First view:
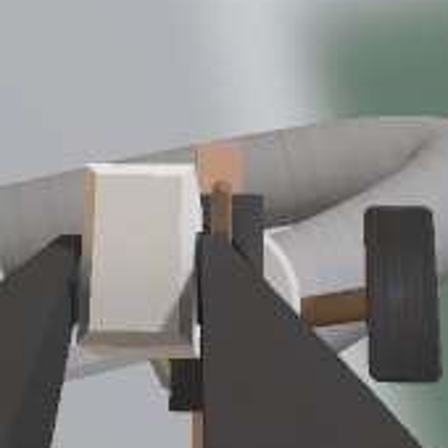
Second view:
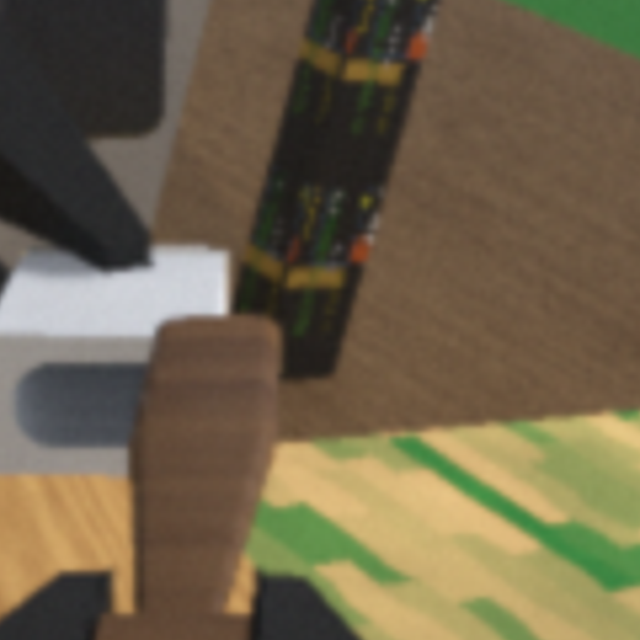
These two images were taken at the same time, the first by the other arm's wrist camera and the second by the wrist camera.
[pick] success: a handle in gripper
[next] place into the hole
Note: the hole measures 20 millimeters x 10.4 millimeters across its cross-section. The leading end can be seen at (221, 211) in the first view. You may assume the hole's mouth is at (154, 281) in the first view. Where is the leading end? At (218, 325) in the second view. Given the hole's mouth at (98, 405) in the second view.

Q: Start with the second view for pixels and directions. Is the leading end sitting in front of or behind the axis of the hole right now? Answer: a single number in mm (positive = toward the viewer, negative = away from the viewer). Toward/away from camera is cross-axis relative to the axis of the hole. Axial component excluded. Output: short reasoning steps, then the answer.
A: Leading end at (218, 325), hole at (98, 405)
Gap along the axis ≈ 8.1 mm
Pushed straight in, it lands at (221, 305)
Its miss has a component of 124.2 px toward the viewer
Scale that way ≈ 8.36 px/mm
Offset = 124.2 / 8.36 = 14.9 mm
Answer: 14.9
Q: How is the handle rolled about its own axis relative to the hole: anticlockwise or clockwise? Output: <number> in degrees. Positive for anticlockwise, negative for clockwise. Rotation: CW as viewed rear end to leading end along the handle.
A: 1
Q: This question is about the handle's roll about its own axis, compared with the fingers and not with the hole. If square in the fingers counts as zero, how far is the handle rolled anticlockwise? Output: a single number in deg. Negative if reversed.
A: 1
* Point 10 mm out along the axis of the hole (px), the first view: (157, 286)
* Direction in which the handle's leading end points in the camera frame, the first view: [-0.03, -0.38, -0.92]
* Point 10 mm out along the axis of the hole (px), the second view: (90, 434)
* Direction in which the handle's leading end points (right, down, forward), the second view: [0.02, -0.16, 0.99]
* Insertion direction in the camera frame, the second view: [0.02, -0.16, 0.99]
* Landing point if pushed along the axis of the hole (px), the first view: (221, 204)
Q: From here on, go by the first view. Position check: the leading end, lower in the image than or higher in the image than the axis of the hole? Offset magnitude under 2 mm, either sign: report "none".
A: Higher
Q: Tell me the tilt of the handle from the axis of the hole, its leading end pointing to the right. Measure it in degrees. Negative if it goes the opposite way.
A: 0
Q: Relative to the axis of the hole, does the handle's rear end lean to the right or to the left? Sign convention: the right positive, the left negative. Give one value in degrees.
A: 0
